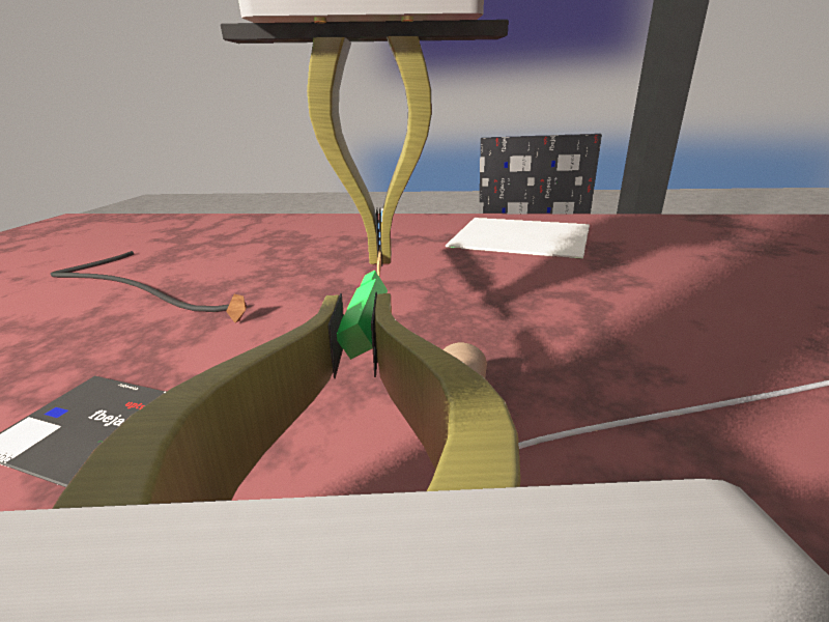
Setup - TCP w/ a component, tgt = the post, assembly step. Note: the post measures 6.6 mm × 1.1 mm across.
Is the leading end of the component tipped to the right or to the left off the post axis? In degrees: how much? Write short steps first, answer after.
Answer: Leading end at [376, 283]
50 mm back along its center line: [358, 330]
If it were straight, that would be at [369, 330]
The difference has a component of 11.4 px to the left
At about 3.02 px/mm, that's 11.4 / 3.02 = 3.8 mm
Its tail end leans asin(3.8 / 50) = 4° that way, so its leading end points to the right
So: right, 4°
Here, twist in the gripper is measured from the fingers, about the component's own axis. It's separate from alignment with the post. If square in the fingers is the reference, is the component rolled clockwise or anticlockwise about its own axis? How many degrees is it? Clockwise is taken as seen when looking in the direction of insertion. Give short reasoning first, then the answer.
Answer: Across its leading end, its midline runs from [370, 272] to [382, 293]
Square in the fingers, that would run from [375, 271] to [377, 294]
So it's rolled about 28° anticlockwise
So: anticlockwise, 28°
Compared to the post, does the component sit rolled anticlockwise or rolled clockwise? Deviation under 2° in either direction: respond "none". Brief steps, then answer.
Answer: Across its leading end, its midline runs from [370, 272] to [382, 293]
Matched to the post, that would run from [375, 271] to [377, 294]
So it's rolled about 28° anticlockwise
So: anticlockwise
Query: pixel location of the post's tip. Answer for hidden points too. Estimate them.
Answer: [378, 270]
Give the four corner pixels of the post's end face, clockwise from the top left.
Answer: [376, 263], [379, 263], [379, 276], [377, 276]
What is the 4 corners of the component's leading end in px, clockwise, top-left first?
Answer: [364, 275], [375, 269], [388, 290], [377, 296]
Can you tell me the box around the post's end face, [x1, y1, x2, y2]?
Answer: [376, 263, 379, 276]
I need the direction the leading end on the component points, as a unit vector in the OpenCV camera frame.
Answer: [0.04, -0.38, 0.93]
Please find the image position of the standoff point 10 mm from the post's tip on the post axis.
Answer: [377, 276]
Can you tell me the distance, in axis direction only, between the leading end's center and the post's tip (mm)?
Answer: 20.0 mm
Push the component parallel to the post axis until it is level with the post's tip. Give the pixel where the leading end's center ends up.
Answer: [378, 270]
